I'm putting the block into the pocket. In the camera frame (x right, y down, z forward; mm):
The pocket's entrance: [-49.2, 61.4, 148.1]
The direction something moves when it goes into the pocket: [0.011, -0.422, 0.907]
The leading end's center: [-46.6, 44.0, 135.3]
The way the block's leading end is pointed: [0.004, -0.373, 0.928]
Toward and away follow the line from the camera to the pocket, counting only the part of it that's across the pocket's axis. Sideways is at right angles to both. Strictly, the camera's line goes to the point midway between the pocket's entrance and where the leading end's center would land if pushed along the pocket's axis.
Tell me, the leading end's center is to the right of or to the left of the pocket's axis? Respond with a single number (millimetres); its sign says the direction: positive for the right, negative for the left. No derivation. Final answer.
-6
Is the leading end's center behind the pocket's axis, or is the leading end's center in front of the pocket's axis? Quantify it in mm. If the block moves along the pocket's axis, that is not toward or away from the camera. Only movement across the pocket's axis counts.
In front, 20 mm
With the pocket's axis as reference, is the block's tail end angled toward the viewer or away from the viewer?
Toward
